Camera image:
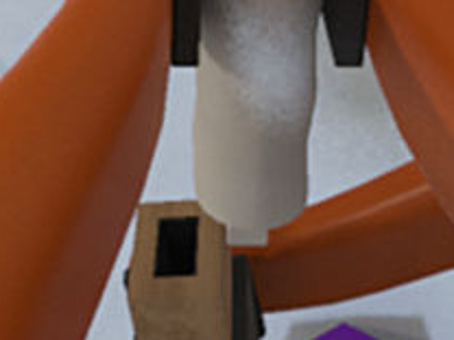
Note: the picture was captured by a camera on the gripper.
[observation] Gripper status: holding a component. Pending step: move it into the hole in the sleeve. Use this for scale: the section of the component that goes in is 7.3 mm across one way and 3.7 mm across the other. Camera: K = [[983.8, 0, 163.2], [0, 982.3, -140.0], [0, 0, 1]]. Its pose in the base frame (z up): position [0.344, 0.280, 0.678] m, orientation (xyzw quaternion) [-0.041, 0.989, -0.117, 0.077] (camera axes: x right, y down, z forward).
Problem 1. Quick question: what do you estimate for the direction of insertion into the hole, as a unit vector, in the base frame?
[-0.13, 0.76, -0.64]
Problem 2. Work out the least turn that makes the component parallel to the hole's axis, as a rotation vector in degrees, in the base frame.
[-1, 5, 6]
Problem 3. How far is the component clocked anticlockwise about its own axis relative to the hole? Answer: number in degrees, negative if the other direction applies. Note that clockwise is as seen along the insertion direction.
3
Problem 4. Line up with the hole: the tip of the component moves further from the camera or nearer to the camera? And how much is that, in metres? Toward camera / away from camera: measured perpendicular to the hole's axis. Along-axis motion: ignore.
Further, 0.004 m
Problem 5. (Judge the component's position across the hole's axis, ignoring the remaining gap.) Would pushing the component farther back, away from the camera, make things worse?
No
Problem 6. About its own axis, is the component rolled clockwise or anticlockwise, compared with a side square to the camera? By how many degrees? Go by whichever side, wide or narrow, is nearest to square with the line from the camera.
Anticlockwise, 6°
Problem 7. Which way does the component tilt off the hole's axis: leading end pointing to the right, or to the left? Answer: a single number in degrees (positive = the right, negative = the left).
-8
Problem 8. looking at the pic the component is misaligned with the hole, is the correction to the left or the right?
to the left
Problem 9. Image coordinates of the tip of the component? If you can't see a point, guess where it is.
(244, 218)
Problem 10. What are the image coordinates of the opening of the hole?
(176, 245)
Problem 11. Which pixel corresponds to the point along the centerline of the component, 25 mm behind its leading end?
(254, 10)
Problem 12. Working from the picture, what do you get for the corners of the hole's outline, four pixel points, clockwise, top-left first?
(160, 219), (196, 217), (194, 273), (155, 275)
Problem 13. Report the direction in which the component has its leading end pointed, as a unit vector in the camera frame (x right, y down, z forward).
[0.00, 0.90, 0.43]
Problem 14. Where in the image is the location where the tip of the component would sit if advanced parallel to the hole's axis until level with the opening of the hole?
(251, 259)
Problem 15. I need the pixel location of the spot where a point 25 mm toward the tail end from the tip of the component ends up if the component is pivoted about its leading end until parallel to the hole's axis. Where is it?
(214, 12)
